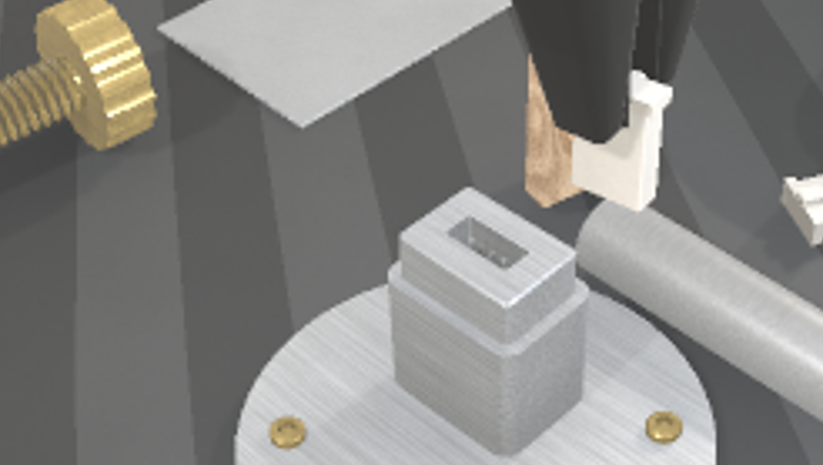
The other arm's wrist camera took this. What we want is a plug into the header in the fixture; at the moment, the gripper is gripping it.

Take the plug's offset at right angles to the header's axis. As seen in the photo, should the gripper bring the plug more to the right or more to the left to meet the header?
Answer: It should bring it more to the left.
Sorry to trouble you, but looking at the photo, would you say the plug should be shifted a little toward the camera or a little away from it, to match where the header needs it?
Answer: away
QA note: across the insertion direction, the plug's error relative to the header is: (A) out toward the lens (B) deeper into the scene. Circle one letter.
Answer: A
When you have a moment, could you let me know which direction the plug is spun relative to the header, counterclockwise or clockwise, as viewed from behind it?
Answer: Counterclockwise
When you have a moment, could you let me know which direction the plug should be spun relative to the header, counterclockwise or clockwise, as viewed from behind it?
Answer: Clockwise
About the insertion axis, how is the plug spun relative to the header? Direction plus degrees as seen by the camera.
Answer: CCW 6°
